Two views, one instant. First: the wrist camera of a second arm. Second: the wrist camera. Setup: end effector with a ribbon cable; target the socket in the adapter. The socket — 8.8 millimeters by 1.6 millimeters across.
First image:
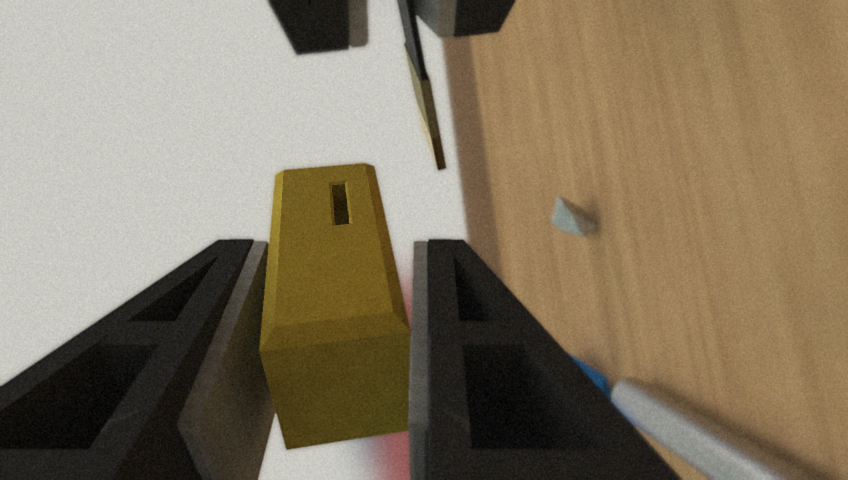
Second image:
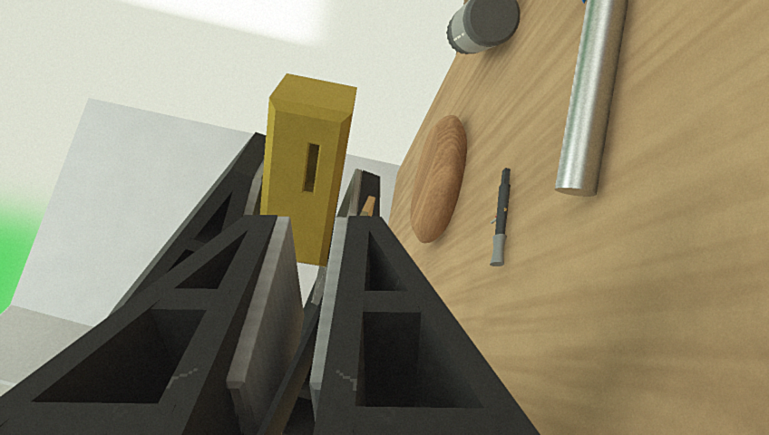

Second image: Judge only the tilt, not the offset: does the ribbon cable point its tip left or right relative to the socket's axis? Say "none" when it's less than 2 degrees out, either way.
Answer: right
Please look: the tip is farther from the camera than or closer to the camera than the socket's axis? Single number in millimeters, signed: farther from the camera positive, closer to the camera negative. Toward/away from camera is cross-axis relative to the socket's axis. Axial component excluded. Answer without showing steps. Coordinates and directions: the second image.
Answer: 2.6
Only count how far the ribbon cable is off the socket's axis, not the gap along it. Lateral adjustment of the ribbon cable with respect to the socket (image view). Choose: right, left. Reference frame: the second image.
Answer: Left
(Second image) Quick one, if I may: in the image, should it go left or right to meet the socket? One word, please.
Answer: left
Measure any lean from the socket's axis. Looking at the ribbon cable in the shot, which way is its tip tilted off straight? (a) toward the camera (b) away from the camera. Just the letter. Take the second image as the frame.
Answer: a
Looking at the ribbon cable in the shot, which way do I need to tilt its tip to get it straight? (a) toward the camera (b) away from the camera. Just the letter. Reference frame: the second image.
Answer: b
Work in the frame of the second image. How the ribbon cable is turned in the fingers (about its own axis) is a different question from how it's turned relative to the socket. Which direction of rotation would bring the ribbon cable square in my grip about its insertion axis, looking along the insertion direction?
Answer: Counterclockwise
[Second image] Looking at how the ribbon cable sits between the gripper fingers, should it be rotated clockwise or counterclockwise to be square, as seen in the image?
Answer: Counterclockwise
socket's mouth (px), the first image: x=340, y=201
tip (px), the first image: x=433, y=147
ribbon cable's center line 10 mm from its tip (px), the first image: x=416, y=59
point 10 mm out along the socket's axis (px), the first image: x=330, y=120
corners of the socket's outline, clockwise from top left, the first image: x=331, y=183, x=344, y=181, x=349, y=222, x=334, y=223
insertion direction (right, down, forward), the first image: [0.00, 0.80, 0.60]
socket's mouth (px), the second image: x=311, y=169
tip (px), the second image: x=368, y=217
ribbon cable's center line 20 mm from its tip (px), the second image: x=326, y=309
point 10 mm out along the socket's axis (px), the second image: x=301, y=198
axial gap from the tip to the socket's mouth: 7.3 mm
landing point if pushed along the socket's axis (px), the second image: x=370, y=195
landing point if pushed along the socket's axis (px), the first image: x=433, y=206
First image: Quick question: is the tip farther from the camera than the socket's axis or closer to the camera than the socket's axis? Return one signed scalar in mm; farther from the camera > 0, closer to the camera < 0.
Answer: -1.8
